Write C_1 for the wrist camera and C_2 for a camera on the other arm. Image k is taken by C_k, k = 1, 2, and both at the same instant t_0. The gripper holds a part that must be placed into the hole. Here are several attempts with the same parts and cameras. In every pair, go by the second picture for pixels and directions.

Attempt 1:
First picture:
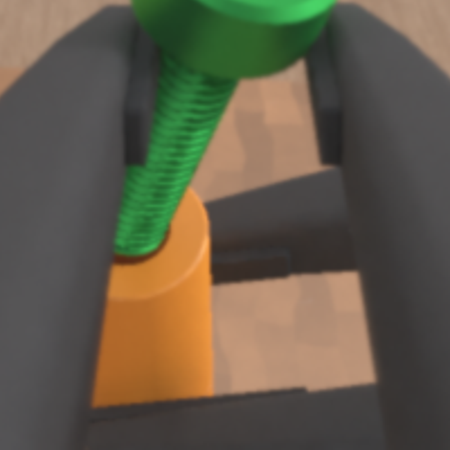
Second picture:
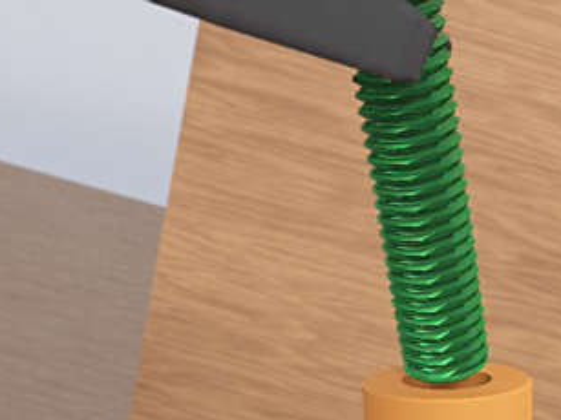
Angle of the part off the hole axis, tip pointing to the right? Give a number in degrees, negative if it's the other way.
7
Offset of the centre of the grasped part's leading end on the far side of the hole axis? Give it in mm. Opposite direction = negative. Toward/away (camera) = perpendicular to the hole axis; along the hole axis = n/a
0.0
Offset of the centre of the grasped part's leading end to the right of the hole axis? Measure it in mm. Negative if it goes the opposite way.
0.0
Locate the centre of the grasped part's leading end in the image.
(446, 363)

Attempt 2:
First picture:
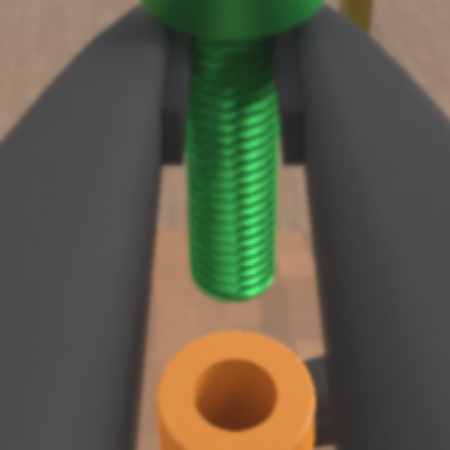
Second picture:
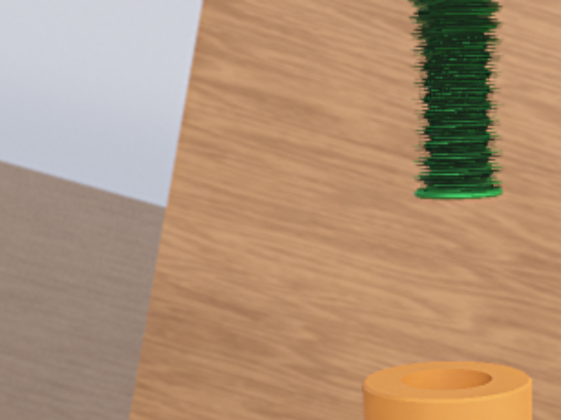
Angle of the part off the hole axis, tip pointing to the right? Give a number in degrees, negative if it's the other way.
0
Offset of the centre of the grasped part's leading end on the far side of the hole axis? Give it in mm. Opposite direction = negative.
-0.1
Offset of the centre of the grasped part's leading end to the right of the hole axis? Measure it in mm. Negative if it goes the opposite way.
2.0
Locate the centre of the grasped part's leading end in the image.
(458, 196)

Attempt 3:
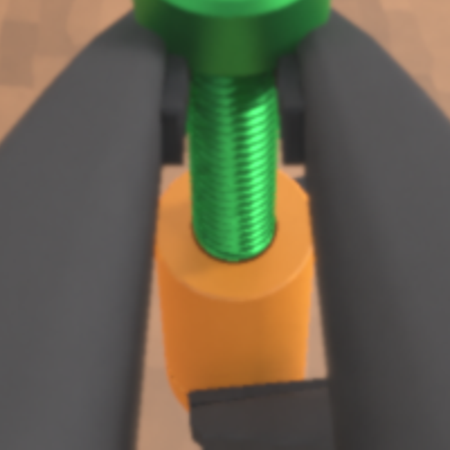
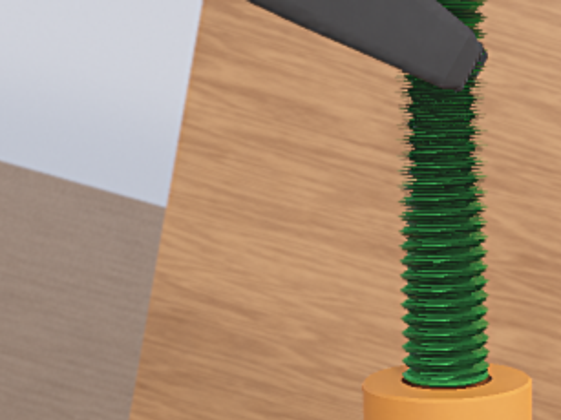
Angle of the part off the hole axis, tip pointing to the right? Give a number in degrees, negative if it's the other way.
0
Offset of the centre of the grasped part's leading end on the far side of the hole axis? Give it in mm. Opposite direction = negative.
0.1
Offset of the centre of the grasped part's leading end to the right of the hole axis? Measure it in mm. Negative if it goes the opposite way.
-0.1
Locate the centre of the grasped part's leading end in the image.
(446, 377)

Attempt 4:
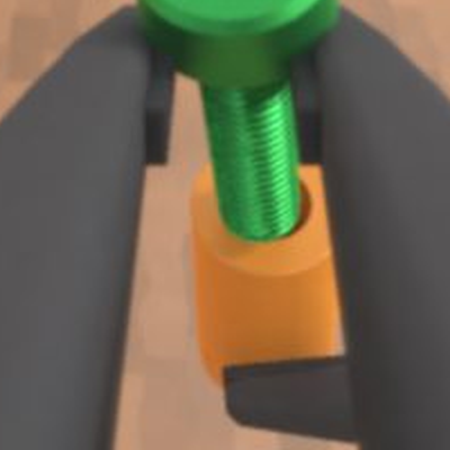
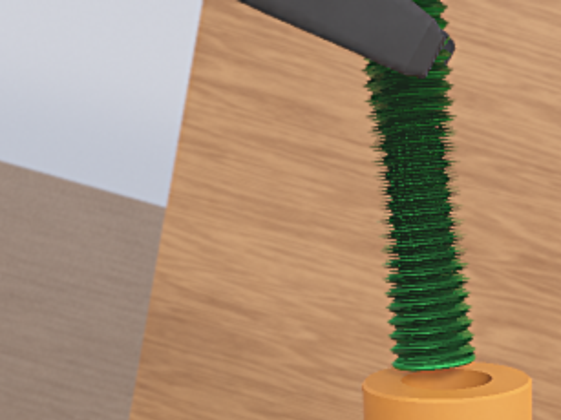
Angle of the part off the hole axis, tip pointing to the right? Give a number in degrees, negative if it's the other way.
4
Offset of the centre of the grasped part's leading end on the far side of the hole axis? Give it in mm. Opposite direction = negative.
1.7
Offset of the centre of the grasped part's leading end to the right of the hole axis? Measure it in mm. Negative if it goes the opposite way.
-1.7
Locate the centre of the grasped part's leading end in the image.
(434, 363)

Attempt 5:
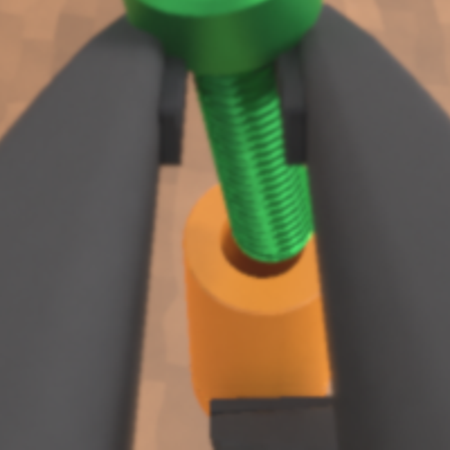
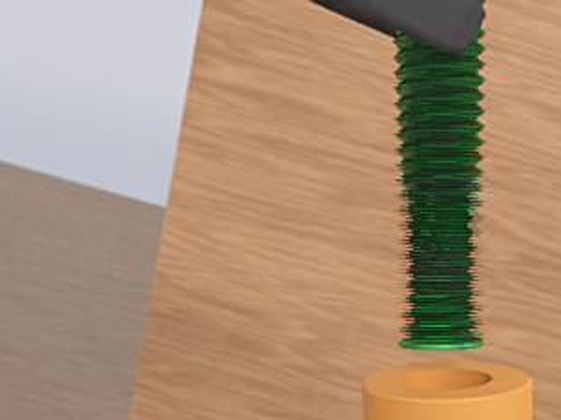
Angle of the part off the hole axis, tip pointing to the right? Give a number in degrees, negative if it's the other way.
-1
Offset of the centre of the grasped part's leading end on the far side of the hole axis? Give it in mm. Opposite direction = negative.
-1.4
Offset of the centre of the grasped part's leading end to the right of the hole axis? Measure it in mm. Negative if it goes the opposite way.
-0.7
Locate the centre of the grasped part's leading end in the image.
(441, 346)
